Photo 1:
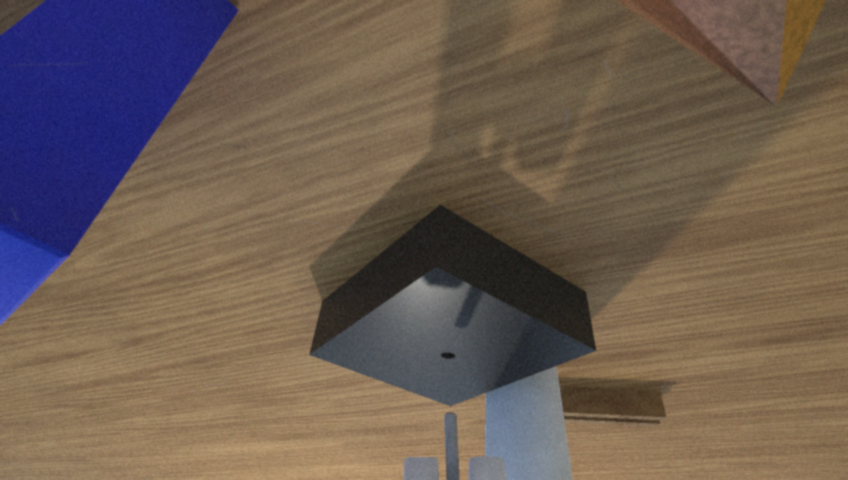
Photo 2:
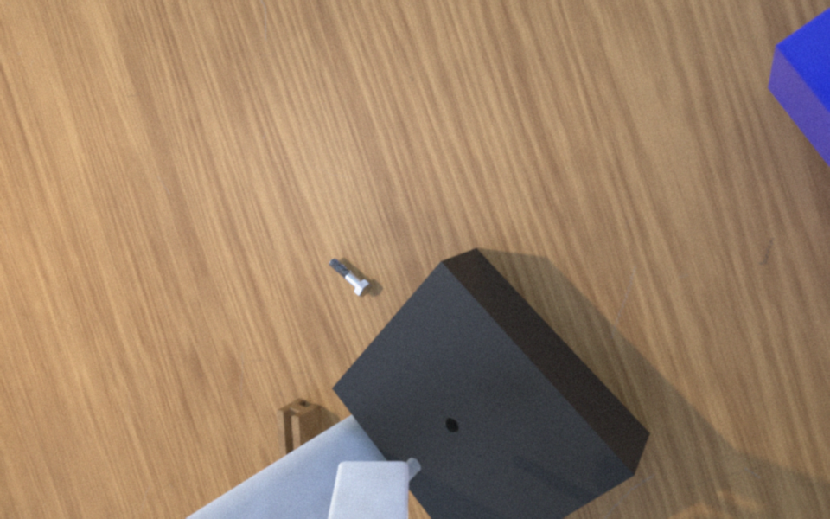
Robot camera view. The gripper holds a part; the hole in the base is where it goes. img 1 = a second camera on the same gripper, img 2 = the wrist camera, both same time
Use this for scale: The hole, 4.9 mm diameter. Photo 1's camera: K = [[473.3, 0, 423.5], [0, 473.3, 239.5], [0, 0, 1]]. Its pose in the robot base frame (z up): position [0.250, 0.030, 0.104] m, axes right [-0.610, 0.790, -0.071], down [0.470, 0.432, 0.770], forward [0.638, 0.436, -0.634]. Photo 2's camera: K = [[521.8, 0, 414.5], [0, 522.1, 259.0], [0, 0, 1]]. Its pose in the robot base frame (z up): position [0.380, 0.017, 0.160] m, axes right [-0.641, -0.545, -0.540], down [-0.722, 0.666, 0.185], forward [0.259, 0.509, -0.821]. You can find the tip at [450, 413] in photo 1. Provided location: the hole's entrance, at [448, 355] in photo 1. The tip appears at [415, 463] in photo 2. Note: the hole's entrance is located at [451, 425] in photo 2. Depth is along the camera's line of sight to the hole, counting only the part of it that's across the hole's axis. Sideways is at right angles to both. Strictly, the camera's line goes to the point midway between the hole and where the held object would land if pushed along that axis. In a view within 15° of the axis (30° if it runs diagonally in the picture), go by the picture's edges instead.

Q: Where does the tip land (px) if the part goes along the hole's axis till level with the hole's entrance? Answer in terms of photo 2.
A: [451, 430]

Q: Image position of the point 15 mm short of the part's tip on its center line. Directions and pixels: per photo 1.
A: [452, 460]

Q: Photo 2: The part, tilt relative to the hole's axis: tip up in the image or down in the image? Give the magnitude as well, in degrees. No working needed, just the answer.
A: up, 1°

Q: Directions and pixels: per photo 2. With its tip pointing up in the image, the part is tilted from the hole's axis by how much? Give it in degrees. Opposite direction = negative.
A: 1

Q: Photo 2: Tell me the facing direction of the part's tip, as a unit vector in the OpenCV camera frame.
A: [0.57, -0.25, 0.78]

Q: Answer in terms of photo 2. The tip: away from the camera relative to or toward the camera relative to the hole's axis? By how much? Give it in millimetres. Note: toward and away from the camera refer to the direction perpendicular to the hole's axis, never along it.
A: away, 1.3 mm

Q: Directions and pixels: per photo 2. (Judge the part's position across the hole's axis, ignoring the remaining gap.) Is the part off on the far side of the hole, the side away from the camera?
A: Yes

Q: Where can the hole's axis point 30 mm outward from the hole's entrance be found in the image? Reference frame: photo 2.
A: [399, 474]

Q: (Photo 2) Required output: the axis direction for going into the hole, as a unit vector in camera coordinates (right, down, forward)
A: [0.54, -0.19, 0.82]

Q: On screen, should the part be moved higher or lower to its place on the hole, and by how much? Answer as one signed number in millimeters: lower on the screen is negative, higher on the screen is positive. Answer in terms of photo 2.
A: +0.9 mm

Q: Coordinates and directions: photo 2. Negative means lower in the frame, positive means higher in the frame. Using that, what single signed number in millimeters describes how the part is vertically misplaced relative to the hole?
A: -0.9 mm

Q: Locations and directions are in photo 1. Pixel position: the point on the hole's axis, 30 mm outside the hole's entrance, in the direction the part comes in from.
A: [444, 439]

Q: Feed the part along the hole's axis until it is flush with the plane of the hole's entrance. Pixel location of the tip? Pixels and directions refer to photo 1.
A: [452, 356]

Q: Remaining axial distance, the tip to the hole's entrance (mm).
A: 21.5 mm

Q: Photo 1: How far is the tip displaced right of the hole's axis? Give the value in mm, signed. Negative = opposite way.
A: 1.6

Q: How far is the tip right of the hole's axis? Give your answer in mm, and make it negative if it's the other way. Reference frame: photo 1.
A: 1.6
